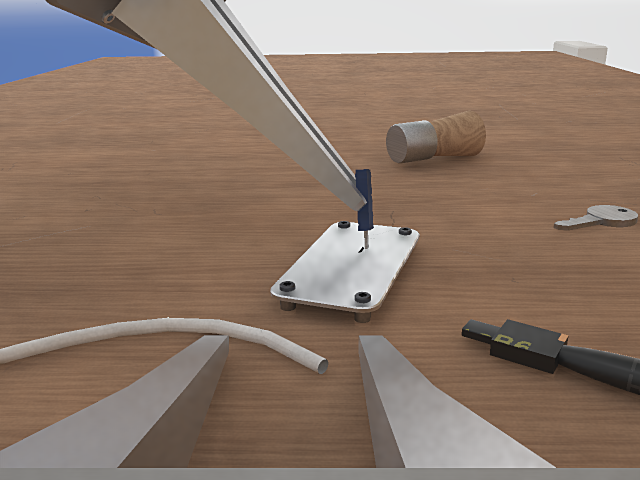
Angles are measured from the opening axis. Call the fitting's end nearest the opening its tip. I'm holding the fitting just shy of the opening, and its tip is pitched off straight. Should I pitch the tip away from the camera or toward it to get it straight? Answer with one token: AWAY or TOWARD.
AWAY
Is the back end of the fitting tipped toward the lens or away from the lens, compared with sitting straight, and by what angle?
Away from the lens, 16°
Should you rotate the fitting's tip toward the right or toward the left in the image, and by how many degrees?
Toward the left, 4°
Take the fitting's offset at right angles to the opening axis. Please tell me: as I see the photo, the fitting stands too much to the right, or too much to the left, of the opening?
Too much to the right
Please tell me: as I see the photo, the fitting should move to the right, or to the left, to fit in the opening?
To the left
